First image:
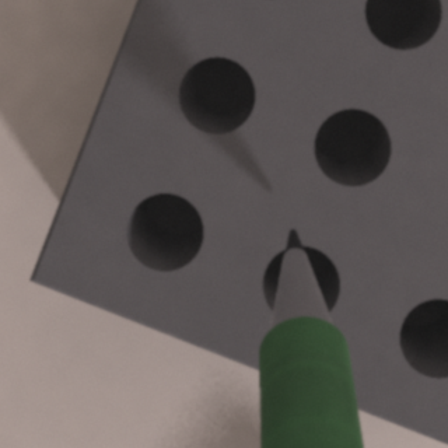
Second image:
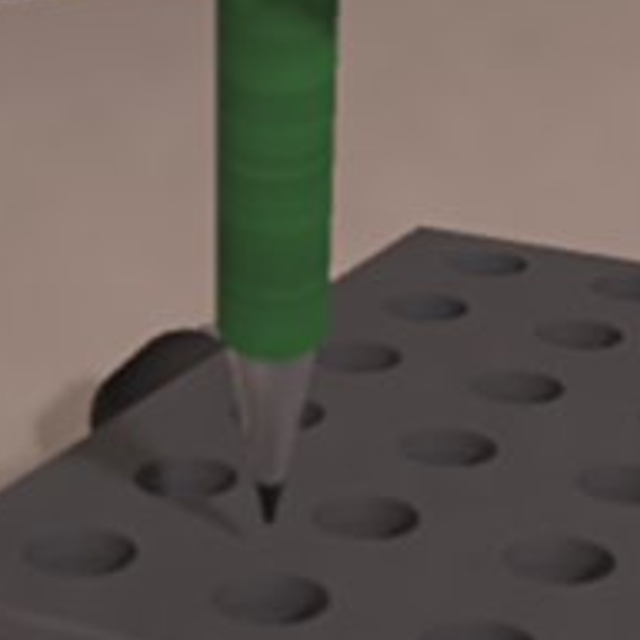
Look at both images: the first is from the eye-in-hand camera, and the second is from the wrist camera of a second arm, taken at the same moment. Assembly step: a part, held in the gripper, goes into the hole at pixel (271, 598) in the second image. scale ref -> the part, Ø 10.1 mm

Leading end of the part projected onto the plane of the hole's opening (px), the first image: (292, 225)
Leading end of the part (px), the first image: (292, 232)
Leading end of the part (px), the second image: (268, 520)
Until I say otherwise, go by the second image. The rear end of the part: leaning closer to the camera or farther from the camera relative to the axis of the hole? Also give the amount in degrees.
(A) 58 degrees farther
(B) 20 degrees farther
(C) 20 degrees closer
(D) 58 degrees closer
C
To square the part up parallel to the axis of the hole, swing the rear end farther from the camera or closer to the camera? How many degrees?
Farther, 20 degrees
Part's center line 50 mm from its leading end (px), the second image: (276, 77)
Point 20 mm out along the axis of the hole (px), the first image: (305, 337)
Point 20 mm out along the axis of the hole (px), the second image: (274, 391)
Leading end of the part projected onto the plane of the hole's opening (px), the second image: (268, 558)
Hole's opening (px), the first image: (301, 285)
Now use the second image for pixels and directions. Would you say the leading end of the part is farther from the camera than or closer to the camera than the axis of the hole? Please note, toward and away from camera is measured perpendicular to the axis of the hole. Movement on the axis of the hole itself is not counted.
Farther
